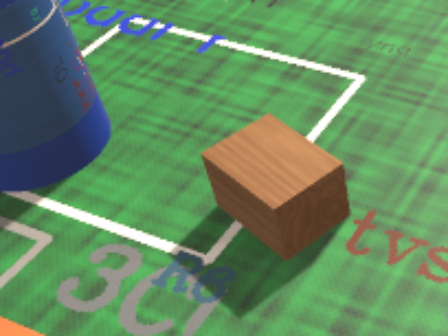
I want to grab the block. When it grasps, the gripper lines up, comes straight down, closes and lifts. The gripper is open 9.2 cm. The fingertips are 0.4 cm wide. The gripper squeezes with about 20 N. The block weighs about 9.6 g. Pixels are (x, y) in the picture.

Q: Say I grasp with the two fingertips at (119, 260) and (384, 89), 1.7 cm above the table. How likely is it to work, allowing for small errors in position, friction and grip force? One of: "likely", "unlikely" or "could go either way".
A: likely
